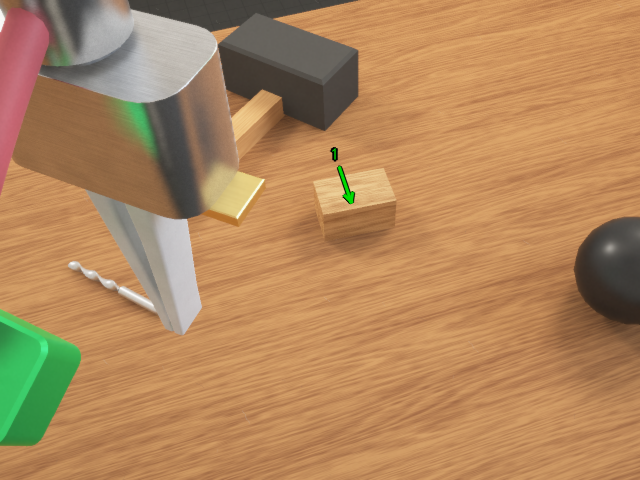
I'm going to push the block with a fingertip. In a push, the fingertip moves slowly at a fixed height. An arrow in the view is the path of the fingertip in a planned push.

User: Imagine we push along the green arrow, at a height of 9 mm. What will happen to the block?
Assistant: It slides along with almost no turn.
